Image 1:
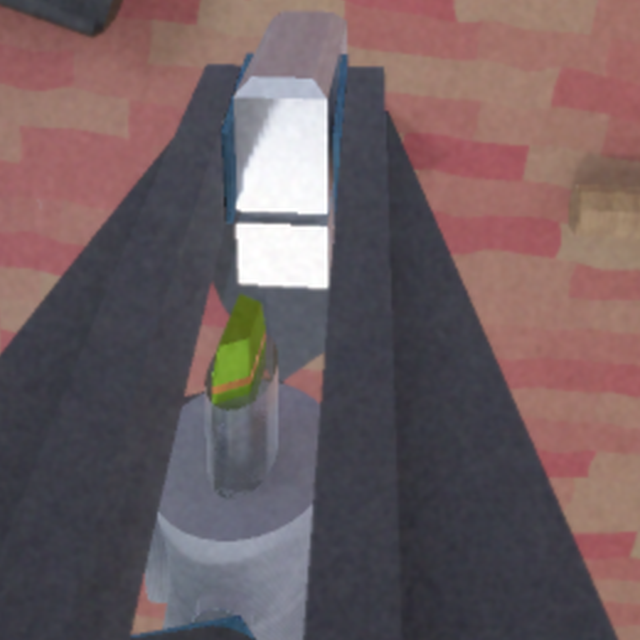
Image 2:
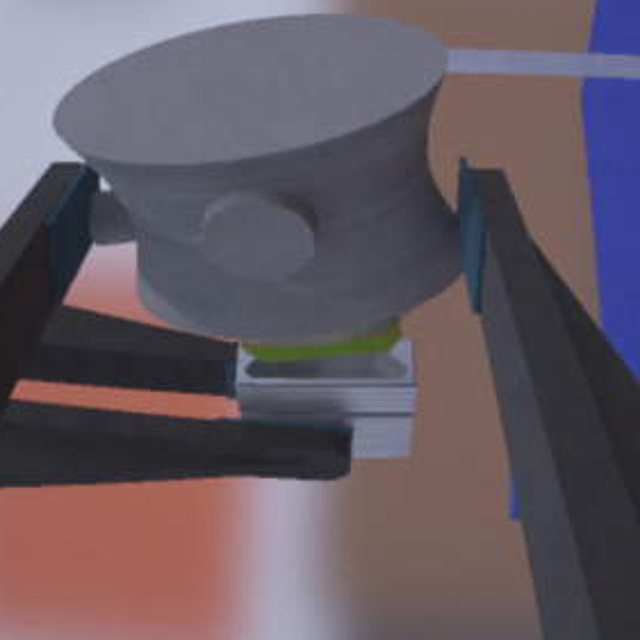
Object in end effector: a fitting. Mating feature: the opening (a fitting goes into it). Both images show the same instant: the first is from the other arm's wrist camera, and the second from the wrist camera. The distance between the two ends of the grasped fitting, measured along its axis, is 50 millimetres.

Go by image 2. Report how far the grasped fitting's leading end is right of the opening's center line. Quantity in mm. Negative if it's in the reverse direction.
+0.1
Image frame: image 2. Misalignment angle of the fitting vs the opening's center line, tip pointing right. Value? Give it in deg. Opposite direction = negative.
+11
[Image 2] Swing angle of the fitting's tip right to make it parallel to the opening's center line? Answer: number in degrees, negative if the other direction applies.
-11
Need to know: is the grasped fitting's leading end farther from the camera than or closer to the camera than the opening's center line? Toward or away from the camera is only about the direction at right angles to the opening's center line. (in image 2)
Closer
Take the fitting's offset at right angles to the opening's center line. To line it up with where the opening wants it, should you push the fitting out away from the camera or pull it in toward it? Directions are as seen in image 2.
Push out
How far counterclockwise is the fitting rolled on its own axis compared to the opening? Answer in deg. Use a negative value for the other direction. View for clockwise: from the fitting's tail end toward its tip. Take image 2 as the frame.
-1
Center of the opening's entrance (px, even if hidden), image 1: [297, 229]
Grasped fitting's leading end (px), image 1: [242, 319]
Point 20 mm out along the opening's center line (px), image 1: [299, 364]
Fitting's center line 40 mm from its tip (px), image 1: [246, 577]
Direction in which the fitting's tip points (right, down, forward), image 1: [0.03, -0.99, -0.17]
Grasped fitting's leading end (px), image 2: [327, 347]
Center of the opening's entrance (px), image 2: [326, 361]
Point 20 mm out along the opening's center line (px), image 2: [325, 281]
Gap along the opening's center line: 13.5 mm
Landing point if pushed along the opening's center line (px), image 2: [327, 398]
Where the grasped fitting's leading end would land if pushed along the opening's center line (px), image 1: [238, 225]
